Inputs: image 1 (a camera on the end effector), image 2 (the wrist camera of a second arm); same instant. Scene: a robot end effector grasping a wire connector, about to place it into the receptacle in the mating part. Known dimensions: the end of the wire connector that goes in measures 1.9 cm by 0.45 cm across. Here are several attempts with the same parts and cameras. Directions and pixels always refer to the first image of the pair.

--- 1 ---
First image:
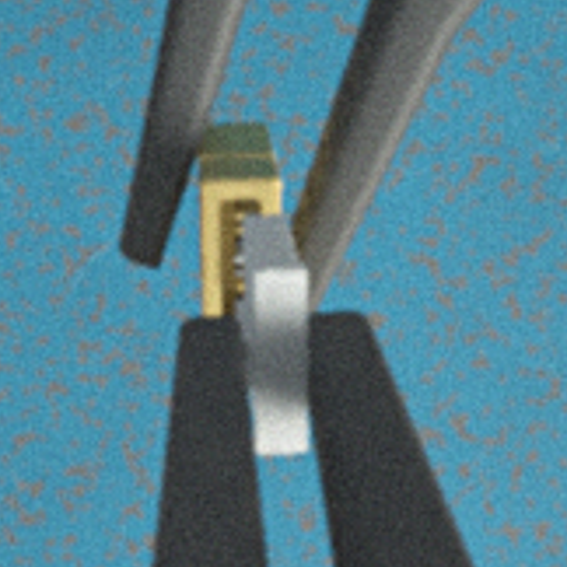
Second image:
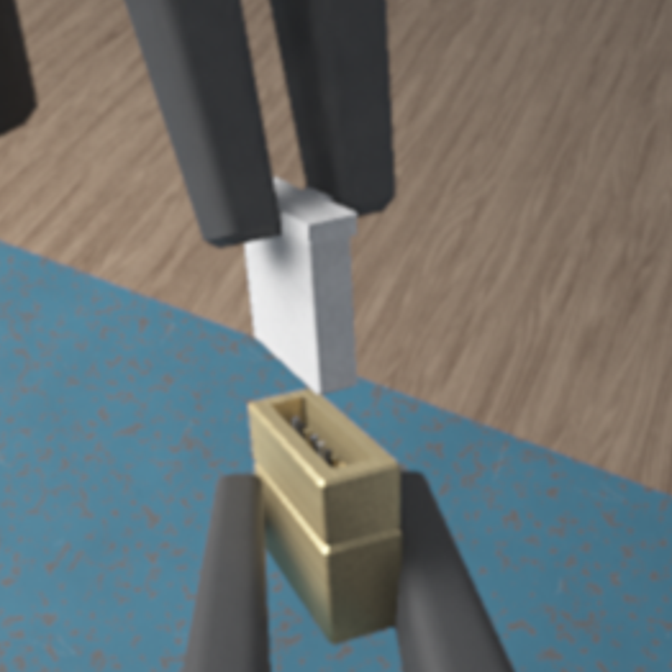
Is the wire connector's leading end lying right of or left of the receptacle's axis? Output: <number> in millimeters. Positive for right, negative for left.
2.5
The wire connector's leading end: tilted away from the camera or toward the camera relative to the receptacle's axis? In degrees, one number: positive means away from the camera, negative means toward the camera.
2
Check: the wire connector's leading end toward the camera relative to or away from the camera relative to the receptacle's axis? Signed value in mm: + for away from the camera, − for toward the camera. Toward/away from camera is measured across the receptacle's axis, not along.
-2.3
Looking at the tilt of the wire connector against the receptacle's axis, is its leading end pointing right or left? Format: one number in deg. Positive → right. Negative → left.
-2
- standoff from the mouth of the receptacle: 10.7 mm

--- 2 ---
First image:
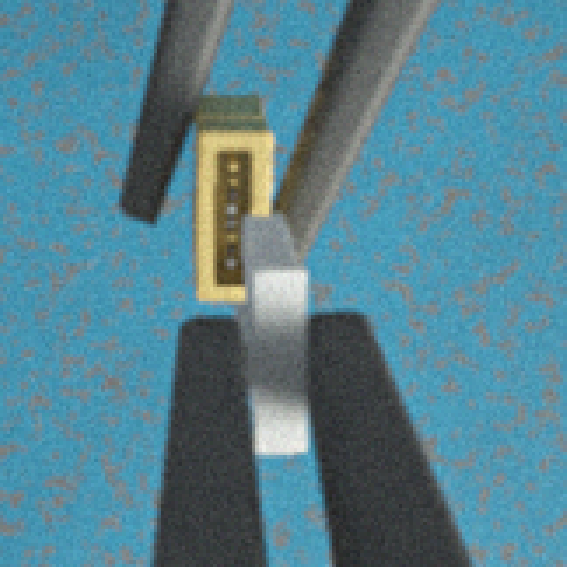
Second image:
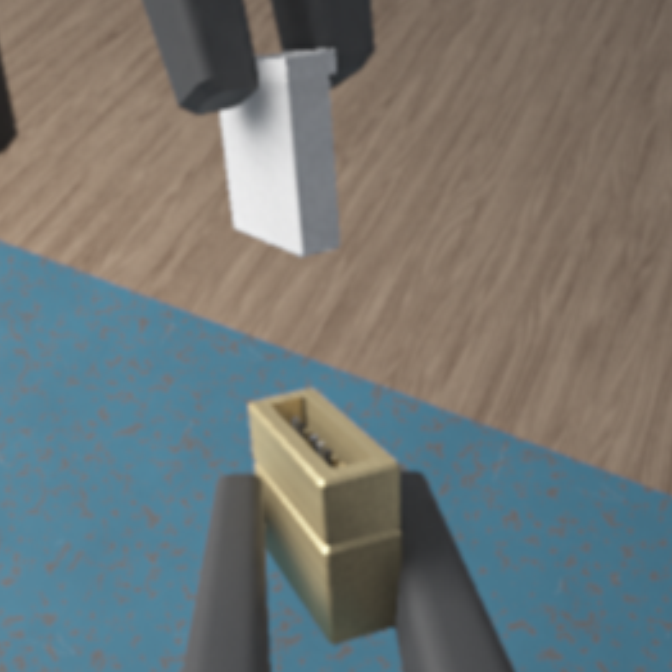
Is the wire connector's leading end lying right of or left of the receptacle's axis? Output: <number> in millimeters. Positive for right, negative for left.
2.2
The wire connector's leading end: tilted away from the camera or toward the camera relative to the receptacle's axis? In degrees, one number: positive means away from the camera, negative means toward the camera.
-1
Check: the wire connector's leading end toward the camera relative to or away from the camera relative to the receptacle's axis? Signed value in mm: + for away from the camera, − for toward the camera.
0.8
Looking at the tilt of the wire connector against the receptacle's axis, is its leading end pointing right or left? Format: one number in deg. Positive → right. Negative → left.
-1
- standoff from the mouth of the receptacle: 24.3 mm
